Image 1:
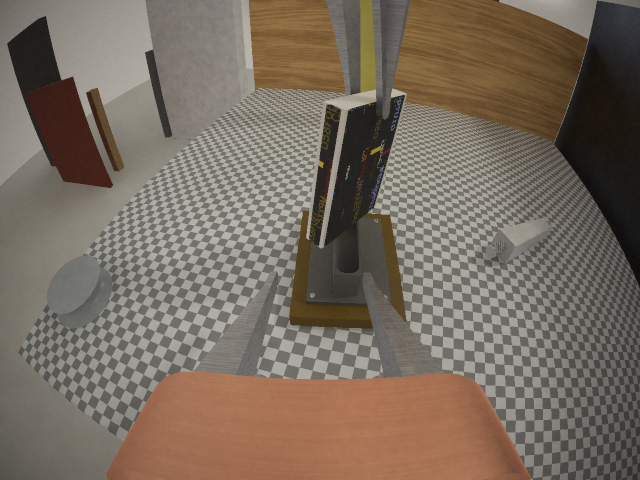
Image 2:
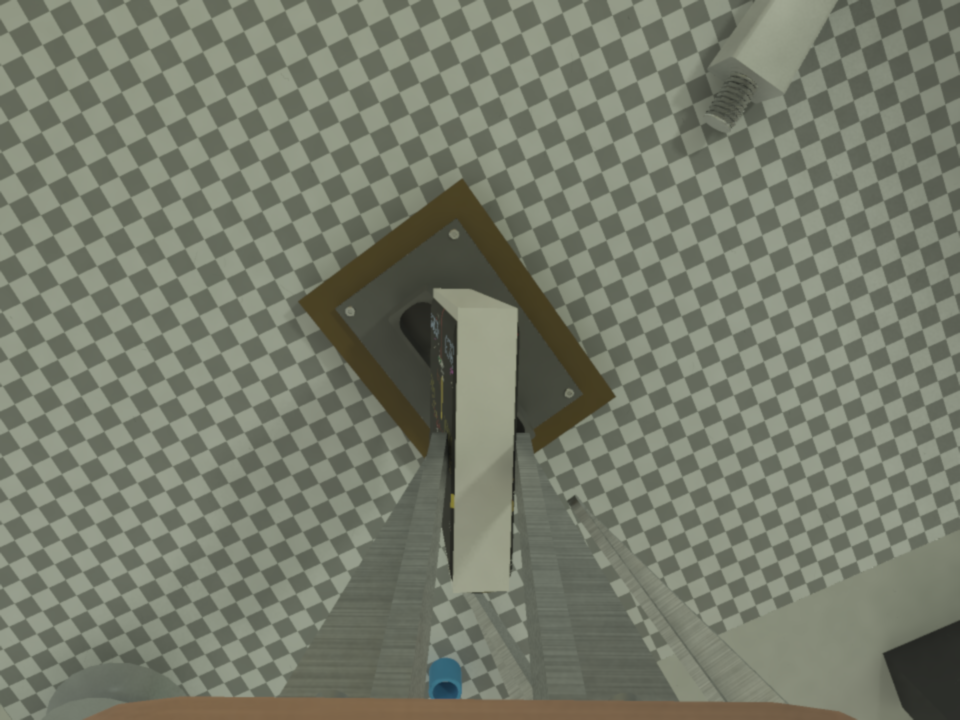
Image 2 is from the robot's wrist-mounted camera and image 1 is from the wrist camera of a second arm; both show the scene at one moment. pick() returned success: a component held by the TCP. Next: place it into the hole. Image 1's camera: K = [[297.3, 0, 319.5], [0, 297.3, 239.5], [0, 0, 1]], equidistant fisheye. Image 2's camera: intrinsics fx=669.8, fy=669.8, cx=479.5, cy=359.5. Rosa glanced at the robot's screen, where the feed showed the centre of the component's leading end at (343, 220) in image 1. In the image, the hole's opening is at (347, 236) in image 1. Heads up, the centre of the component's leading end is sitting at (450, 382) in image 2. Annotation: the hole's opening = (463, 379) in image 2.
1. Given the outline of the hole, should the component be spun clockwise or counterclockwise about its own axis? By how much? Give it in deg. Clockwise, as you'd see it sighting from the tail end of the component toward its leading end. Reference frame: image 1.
38° counterclockwise
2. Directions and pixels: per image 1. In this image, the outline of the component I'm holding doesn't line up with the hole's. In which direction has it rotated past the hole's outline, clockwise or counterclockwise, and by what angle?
Clockwise, 38°.
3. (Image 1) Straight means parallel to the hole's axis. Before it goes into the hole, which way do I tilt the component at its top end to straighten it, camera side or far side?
Camera side
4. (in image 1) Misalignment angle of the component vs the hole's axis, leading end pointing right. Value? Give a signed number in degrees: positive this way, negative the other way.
-6
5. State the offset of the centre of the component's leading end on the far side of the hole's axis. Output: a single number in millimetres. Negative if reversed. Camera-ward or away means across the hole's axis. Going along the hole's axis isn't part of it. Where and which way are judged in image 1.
+5
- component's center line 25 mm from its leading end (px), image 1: (349, 198)
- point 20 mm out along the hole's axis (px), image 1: (349, 219)
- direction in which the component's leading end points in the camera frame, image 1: [-0.12, 0.70, 0.70]
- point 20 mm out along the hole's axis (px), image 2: (465, 390)
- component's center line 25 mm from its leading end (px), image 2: (455, 393)
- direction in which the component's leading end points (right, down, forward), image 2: [-0.13, -0.15, 0.98]
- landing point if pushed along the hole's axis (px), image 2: (450, 374)
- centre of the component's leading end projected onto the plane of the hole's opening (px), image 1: (342, 231)
